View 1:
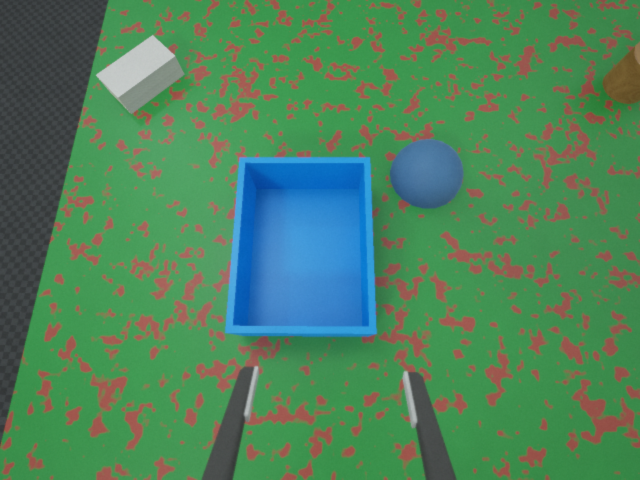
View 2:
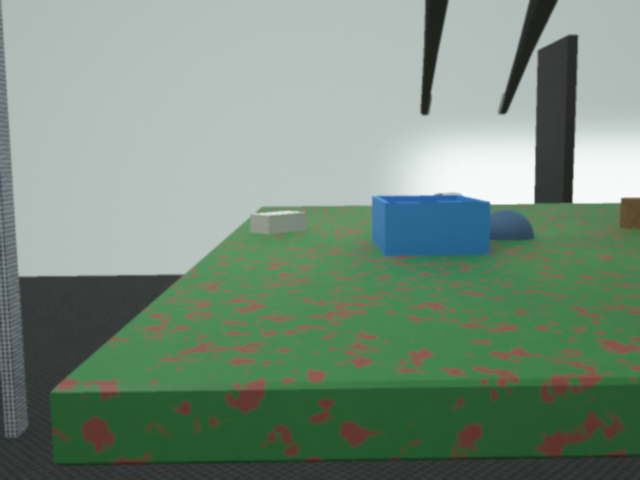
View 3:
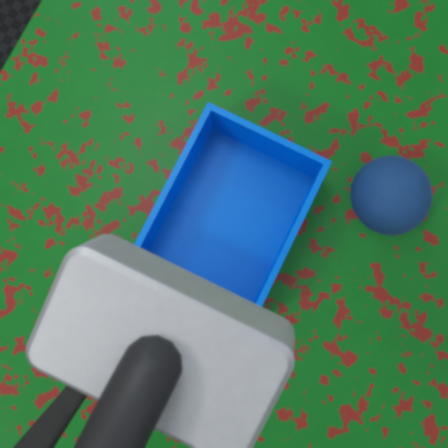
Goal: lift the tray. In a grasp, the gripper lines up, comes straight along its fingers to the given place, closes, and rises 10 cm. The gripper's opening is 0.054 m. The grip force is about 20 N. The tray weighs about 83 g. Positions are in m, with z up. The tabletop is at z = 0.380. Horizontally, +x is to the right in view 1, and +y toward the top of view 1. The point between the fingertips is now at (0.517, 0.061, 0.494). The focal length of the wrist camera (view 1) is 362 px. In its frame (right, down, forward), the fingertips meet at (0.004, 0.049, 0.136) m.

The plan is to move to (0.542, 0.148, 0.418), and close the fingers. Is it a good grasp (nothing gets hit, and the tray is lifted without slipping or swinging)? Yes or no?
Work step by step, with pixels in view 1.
Open fingertips: (325, 220) and (409, 222)
Their height above the table: 0.038 m
Way in: clear.
The fingers overlap it by 0.011 m from their tips.
Width at the pads: 0.003 m
Once gripped, the pads press on it head-on.
Weight: about 83 g
Center of mass: (305, 250)
The pads can hold that.
Answer: Yes
